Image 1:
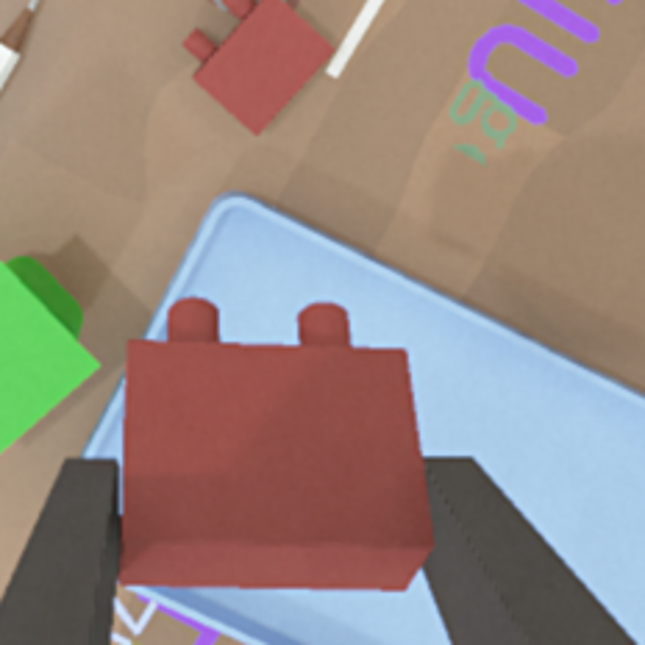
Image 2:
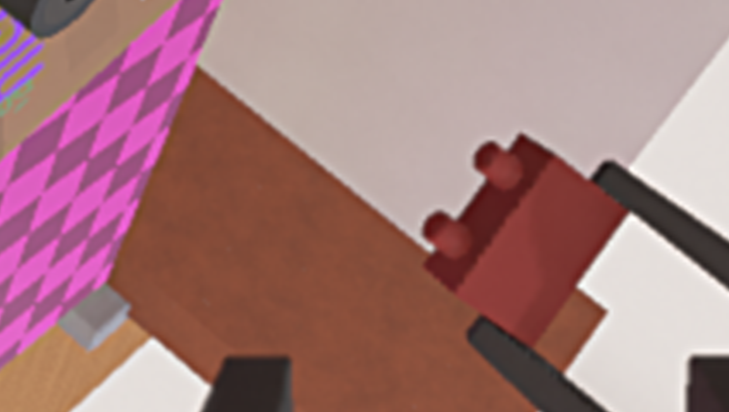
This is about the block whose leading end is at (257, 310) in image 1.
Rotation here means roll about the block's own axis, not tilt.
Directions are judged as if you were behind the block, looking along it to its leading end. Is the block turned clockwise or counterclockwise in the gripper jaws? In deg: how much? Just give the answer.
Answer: 4° clockwise
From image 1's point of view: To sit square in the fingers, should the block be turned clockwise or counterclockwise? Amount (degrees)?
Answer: 4° counterclockwise
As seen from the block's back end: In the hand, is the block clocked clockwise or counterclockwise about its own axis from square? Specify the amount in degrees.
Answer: 4° clockwise
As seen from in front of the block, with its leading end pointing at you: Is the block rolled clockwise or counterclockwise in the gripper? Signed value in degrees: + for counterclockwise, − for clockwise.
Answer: 4
